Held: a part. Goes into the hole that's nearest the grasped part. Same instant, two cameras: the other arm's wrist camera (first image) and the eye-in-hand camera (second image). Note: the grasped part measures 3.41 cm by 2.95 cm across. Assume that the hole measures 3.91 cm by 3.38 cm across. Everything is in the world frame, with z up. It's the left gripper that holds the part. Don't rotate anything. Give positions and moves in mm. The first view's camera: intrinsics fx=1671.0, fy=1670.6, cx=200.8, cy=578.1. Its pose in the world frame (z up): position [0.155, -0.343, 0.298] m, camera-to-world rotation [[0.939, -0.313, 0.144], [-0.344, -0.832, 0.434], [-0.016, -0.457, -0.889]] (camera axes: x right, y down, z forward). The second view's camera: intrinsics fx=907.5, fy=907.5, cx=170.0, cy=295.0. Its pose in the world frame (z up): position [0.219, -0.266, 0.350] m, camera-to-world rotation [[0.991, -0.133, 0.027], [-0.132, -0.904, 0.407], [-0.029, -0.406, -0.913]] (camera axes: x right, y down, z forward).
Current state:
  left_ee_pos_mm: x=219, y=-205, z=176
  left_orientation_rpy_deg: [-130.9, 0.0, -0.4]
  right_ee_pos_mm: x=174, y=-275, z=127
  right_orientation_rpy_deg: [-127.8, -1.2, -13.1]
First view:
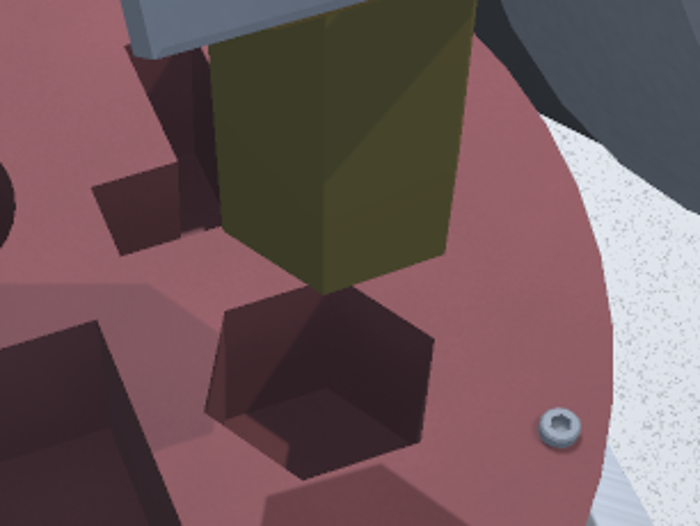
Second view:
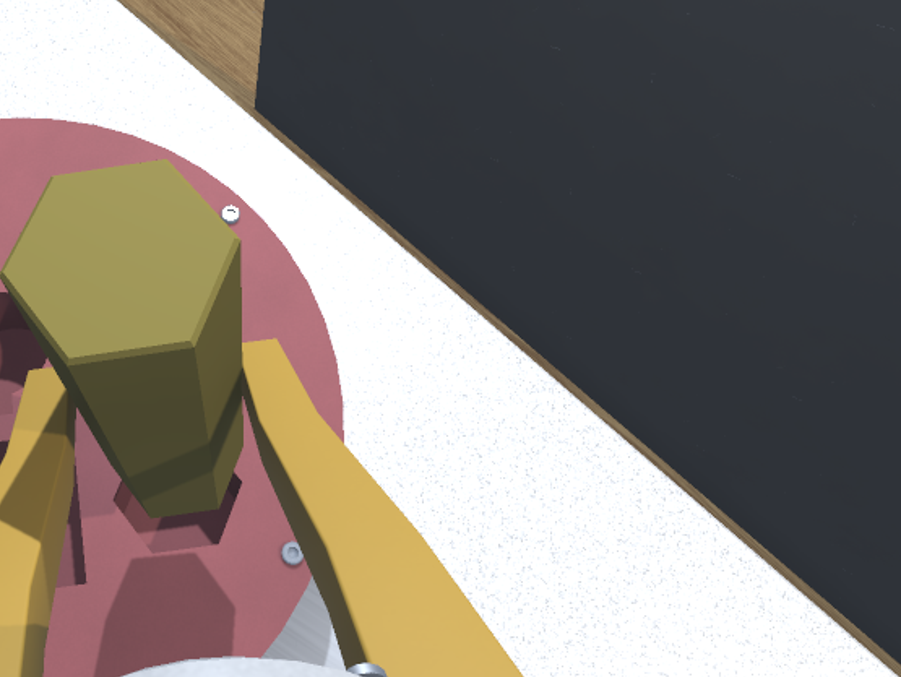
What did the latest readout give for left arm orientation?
[-130.9, 0.0, -0.4]
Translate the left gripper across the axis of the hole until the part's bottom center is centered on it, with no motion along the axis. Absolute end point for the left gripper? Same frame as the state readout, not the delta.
x=218, y=-205, z=176
